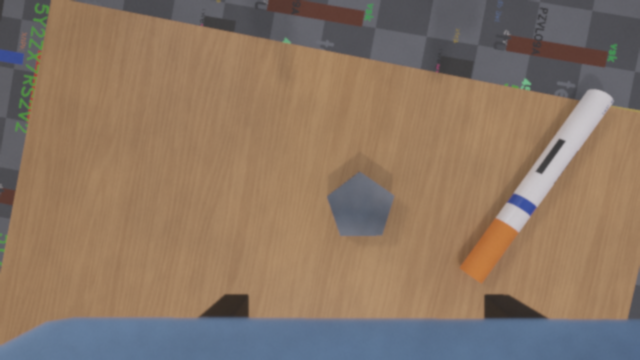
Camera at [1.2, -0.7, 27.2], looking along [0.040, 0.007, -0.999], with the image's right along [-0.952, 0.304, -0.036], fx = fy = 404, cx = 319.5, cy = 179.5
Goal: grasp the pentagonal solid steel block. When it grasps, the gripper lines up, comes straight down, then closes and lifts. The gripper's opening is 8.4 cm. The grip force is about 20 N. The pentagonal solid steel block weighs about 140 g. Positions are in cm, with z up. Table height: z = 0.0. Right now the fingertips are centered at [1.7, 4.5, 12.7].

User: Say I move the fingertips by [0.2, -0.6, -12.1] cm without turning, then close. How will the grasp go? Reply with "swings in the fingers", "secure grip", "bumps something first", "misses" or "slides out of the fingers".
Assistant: slides out of the fingers

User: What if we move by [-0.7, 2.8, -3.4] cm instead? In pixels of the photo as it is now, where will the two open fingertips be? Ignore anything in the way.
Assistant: [299, 342] and [490, 343]

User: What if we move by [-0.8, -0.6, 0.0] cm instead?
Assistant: [264, 291] and [500, 291]

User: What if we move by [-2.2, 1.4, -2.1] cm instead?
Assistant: [321, 311] and [528, 312]

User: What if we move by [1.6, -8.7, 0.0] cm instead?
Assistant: [134, 98] and [366, 94]
